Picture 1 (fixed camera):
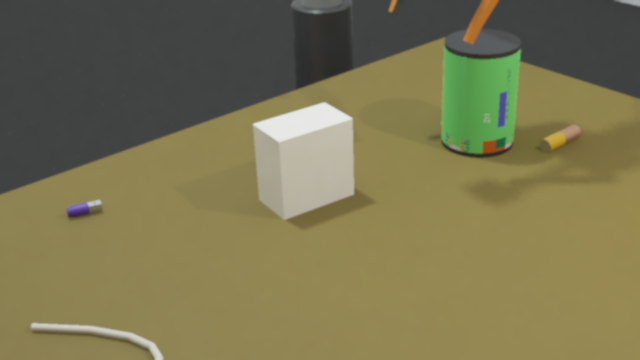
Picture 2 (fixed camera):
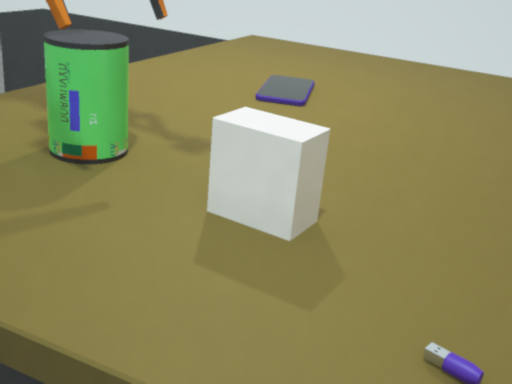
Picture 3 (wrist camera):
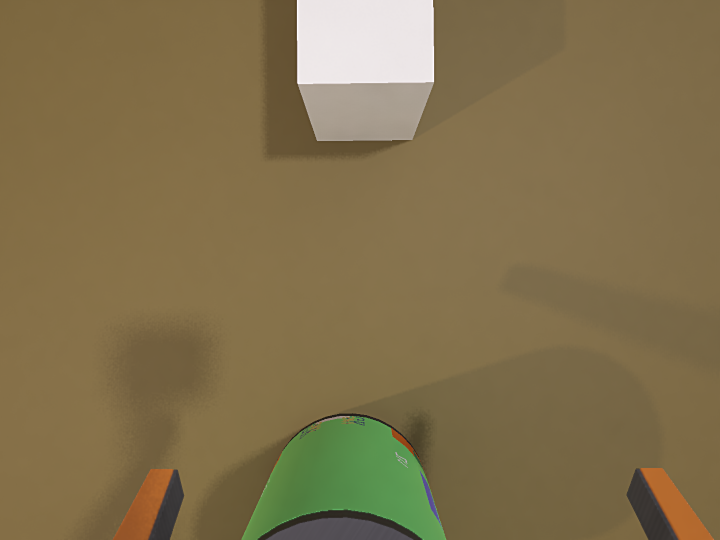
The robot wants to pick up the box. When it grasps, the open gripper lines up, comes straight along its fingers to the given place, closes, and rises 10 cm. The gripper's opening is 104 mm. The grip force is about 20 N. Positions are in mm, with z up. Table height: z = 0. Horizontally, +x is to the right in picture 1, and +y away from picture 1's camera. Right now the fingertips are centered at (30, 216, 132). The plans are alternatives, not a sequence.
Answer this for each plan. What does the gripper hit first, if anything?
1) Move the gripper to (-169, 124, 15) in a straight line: The box
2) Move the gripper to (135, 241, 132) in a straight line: Nothing
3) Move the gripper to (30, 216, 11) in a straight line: The can
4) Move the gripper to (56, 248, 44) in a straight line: The can
